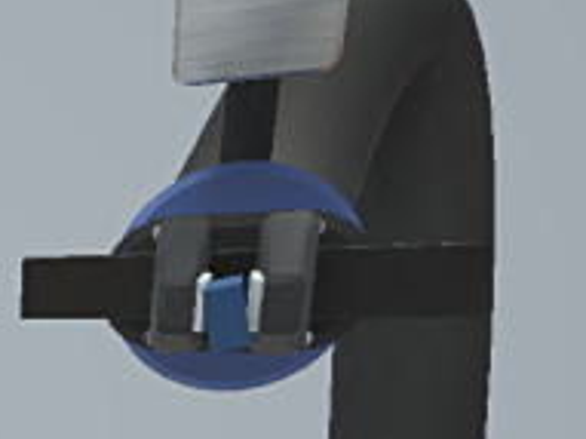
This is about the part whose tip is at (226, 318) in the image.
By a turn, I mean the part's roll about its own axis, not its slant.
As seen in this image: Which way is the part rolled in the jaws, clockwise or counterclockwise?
Counterclockwise
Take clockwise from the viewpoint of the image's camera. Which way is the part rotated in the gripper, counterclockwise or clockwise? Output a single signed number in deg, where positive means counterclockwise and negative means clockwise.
+13
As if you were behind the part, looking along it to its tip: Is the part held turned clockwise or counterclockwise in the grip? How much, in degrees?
13° clockwise
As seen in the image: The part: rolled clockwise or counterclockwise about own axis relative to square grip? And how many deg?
13° counterclockwise
